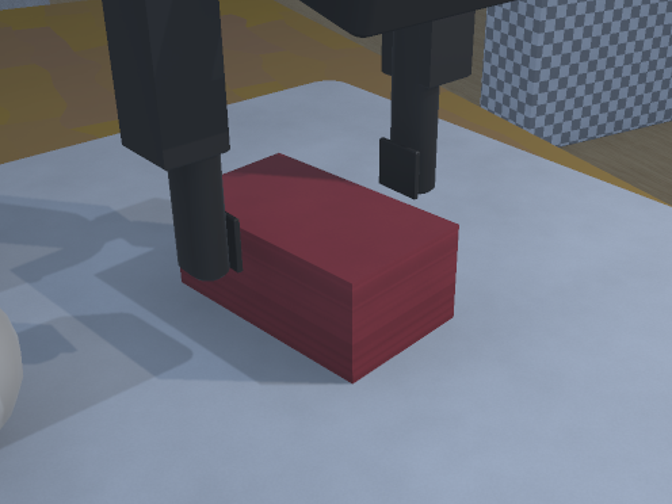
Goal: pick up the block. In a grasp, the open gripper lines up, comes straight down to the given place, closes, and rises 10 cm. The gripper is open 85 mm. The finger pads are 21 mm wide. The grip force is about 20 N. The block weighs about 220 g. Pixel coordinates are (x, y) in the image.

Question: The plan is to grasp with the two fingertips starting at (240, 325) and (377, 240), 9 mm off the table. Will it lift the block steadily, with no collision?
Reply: Yes.
